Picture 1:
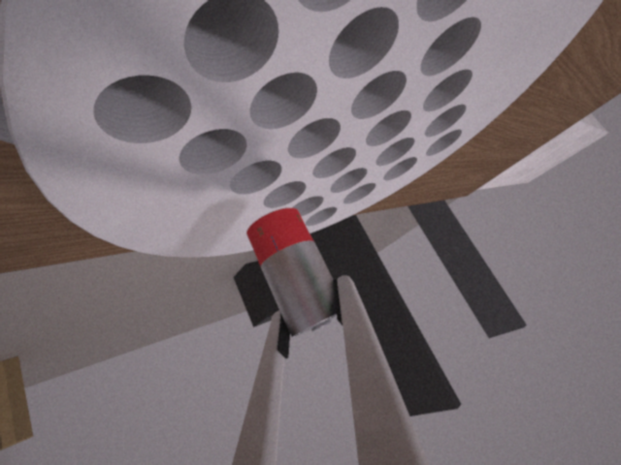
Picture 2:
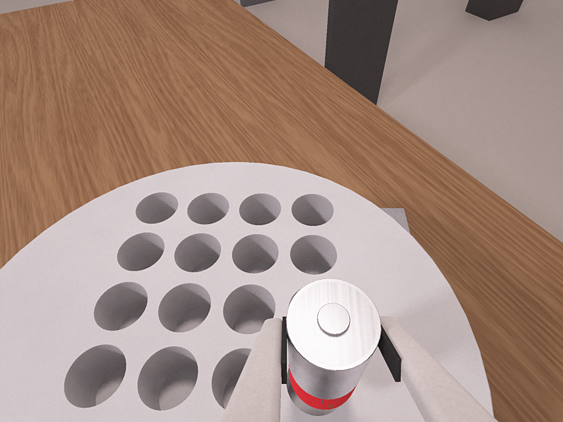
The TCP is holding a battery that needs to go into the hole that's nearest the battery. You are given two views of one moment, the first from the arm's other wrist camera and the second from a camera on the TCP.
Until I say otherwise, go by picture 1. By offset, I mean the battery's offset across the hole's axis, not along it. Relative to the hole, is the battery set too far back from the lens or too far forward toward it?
Too far forward toward the lens, 2 mm.
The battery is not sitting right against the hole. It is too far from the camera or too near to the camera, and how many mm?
Too near to the camera, by 2 mm.
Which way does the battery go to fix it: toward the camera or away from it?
Away from the camera, 2 mm.
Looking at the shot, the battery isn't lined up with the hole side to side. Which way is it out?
Left
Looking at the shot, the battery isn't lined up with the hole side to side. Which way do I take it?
Right
